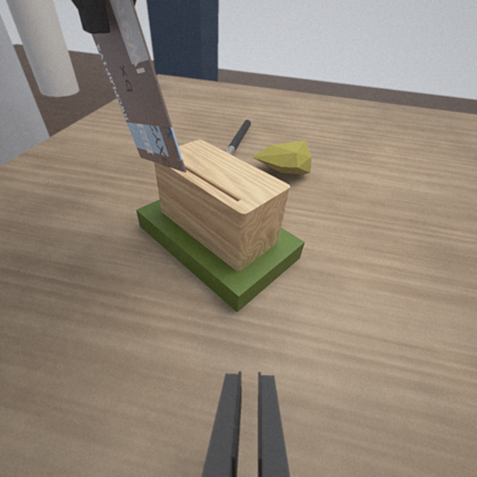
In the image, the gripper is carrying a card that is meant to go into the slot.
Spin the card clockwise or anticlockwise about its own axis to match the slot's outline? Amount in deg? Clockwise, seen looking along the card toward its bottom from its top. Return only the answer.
6° anticlockwise
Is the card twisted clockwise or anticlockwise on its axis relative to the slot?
Clockwise
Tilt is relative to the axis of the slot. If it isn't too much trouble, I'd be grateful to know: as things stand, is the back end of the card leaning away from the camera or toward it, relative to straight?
Away
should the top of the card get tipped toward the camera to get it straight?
yes
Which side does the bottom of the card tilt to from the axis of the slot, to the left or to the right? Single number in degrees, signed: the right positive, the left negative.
13
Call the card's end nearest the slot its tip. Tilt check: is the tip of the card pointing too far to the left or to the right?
right
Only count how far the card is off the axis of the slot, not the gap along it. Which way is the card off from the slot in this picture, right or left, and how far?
Left, 22.0 mm
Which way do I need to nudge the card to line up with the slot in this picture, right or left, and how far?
Right, 22.0 mm
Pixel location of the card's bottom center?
(160, 164)
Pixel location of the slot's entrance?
(203, 178)
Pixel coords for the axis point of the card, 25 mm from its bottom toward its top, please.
(142, 114)
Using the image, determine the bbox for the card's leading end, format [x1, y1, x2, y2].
[141, 157, 185, 172]
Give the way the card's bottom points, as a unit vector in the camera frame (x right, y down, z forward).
[0.20, 0.81, 0.55]
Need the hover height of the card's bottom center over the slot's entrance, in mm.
8.6
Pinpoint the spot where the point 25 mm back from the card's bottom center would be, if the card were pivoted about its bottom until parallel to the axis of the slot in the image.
(154, 115)
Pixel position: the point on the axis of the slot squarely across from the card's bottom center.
(203, 164)
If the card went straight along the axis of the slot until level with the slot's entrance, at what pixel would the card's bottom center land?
(162, 178)
